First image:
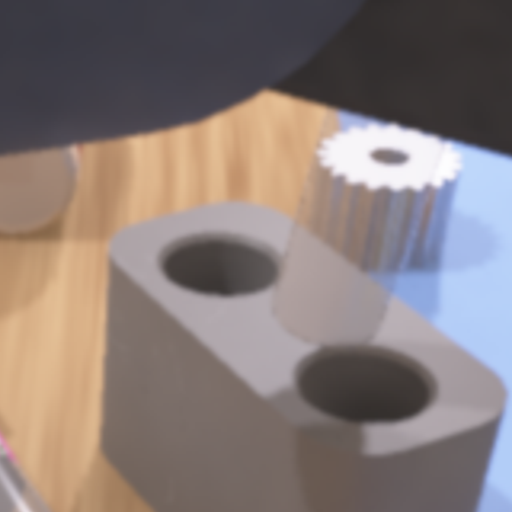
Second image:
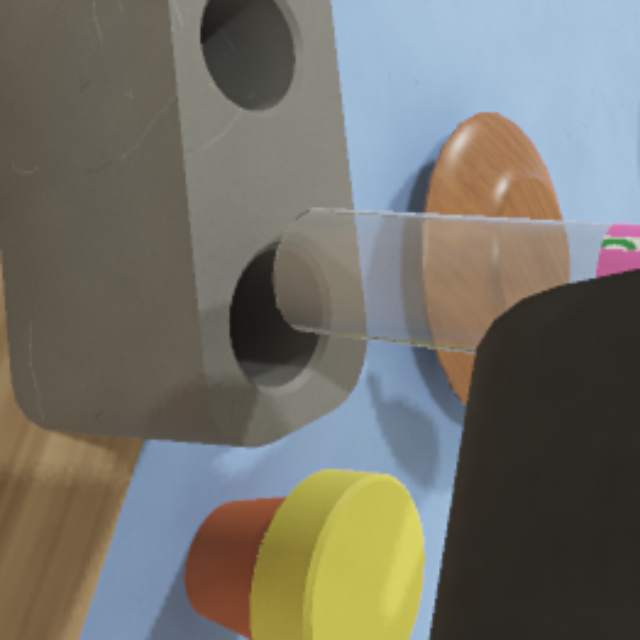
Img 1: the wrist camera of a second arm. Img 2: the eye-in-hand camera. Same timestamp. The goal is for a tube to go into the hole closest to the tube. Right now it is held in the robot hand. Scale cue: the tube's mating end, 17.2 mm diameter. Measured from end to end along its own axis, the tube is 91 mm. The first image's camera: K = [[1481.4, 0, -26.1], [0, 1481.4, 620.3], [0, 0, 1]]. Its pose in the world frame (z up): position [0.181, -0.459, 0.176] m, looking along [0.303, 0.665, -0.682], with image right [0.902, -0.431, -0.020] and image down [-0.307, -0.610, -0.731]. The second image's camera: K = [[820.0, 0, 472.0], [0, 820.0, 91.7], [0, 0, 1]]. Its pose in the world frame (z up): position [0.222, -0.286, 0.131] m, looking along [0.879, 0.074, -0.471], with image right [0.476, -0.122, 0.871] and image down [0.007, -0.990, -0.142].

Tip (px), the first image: [324, 317]
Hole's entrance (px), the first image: [364, 382]
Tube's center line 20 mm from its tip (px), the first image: [360, 205]
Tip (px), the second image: [307, 268]
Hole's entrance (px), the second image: [284, 316]
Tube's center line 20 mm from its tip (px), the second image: [431, 279]
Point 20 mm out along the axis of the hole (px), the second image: [393, 314]
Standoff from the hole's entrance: 8.8 mm
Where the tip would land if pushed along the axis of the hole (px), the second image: [261, 270]
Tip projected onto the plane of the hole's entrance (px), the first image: [316, 365]

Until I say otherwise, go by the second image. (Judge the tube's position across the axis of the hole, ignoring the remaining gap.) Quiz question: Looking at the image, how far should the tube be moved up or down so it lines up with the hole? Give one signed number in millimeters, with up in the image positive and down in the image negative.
-6.8 mm

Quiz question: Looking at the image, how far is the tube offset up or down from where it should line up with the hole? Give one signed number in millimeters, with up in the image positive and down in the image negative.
+6.8 mm

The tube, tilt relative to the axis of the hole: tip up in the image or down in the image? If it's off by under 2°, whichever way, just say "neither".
Up

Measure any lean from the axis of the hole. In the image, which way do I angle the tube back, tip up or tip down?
Tip down

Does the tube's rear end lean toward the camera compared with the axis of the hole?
No

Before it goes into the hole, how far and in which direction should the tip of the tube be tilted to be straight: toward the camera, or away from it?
5° away from the camera

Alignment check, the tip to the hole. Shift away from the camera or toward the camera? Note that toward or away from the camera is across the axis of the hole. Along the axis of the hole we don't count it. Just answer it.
Away
